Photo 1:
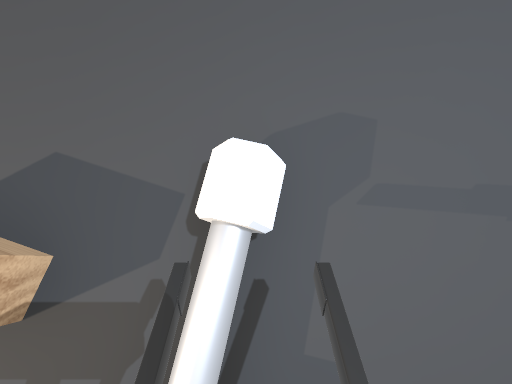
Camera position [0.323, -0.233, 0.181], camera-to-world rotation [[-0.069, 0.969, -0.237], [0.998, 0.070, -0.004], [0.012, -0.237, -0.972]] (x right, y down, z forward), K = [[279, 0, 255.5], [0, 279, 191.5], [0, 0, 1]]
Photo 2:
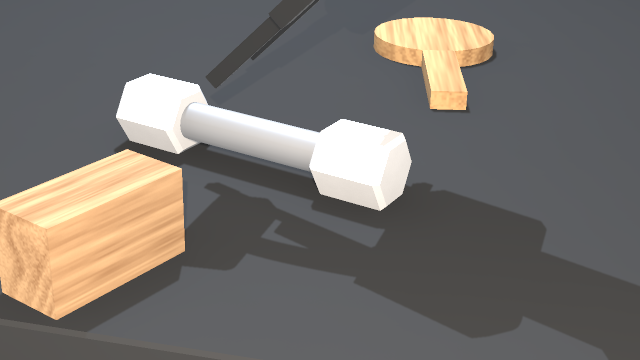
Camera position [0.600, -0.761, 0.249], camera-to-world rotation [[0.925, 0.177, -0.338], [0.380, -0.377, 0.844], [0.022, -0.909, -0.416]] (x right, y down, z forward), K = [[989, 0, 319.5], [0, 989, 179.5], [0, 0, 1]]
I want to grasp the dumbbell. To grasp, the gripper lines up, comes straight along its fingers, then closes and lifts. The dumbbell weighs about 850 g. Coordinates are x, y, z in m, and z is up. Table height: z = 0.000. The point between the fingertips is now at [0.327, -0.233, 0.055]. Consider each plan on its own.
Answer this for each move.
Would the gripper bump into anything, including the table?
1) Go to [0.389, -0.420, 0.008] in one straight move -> Yes.
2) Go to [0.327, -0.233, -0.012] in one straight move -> Yes.
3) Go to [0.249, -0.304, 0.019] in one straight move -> Yes.
